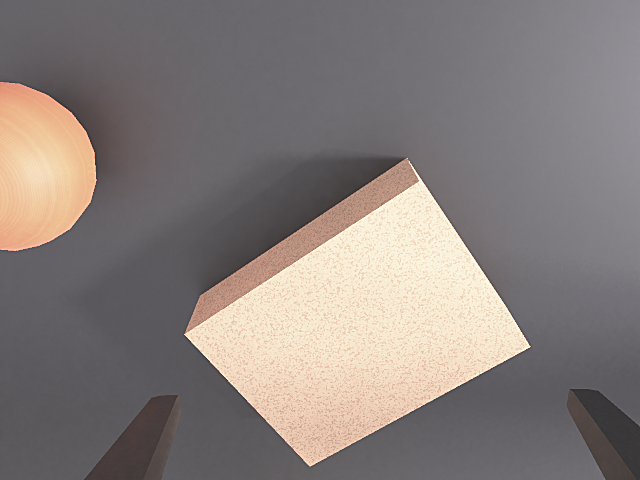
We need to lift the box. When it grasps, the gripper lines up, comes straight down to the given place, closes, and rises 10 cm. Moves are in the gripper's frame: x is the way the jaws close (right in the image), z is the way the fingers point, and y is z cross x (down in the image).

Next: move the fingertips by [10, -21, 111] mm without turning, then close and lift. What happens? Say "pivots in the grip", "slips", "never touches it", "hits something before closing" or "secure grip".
slips

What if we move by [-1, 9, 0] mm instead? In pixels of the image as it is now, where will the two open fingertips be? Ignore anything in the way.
[179, 435] and [556, 430]

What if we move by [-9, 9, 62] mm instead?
[200, 299] and [459, 294]
